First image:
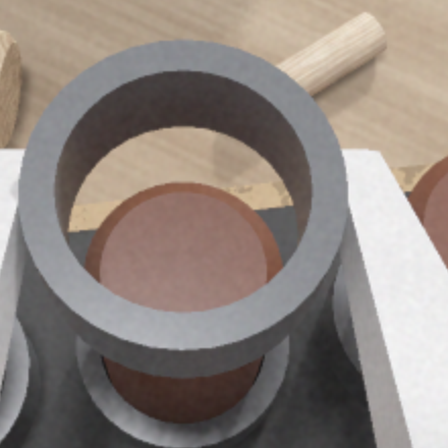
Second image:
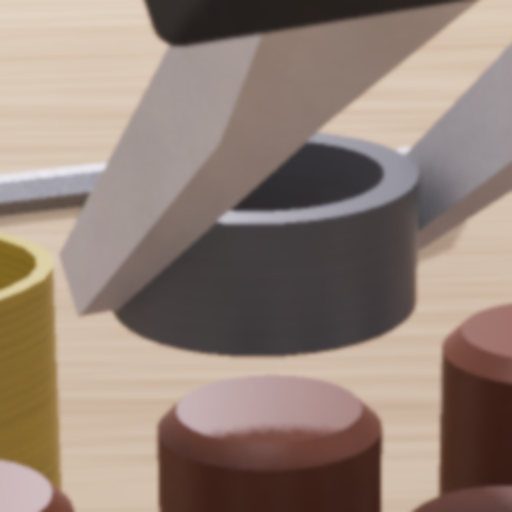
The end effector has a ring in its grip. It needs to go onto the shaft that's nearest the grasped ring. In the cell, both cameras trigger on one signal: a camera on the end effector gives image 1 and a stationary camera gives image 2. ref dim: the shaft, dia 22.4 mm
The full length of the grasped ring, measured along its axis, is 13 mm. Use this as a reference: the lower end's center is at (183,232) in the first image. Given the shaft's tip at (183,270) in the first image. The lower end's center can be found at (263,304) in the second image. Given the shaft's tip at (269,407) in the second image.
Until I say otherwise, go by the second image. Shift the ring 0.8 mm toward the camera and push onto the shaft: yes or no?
Yes. It's already straight, so go ahead.
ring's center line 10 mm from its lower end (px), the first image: (183,198)
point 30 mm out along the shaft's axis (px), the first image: (184,169)
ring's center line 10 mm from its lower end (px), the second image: (262,206)
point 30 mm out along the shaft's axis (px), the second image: (267,112)
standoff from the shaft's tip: 10.5 mm
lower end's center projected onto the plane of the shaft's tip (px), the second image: (264,405)
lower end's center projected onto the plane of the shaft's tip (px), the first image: (183,262)
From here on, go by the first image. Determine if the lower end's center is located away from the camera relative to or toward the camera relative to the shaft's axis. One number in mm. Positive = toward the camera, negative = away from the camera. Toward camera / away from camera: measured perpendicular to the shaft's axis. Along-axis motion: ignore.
-0.9
